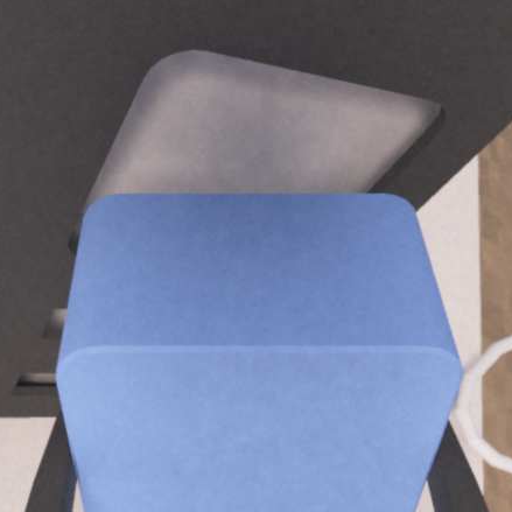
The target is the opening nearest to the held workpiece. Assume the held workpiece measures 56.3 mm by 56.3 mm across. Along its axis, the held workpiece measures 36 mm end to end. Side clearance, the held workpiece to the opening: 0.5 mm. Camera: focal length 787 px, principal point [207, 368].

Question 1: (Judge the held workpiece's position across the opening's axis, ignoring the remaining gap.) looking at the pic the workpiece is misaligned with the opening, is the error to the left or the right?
to the left

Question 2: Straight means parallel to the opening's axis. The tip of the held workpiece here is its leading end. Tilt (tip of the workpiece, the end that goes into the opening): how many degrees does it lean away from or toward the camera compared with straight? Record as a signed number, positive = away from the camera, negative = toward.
20.8°

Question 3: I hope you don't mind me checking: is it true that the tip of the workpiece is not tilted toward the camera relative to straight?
Yes

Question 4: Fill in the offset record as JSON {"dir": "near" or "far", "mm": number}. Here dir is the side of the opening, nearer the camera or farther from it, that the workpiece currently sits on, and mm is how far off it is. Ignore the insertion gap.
{"dir": "far", "mm": 9.1}

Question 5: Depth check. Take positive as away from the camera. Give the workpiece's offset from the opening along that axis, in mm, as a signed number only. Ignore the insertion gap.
+9.1

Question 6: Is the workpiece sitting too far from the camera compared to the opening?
Yes

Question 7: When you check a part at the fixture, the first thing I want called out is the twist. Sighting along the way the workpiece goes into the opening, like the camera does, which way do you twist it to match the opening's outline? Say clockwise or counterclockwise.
clockwise

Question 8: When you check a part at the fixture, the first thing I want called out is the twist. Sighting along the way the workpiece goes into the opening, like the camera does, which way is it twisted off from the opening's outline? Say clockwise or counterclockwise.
counterclockwise

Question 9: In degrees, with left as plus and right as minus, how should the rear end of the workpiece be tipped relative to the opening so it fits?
-6.2°
